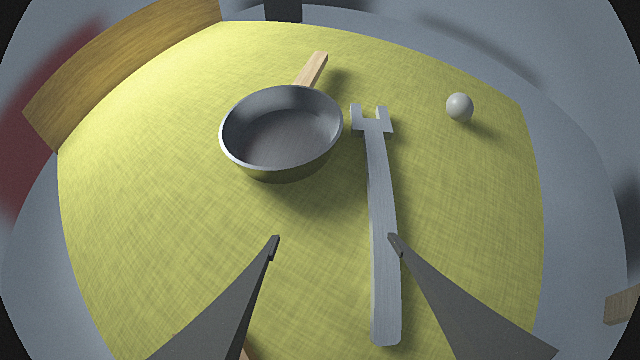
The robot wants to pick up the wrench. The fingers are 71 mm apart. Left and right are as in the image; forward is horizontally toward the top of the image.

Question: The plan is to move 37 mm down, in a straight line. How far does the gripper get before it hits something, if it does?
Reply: About 22 mm
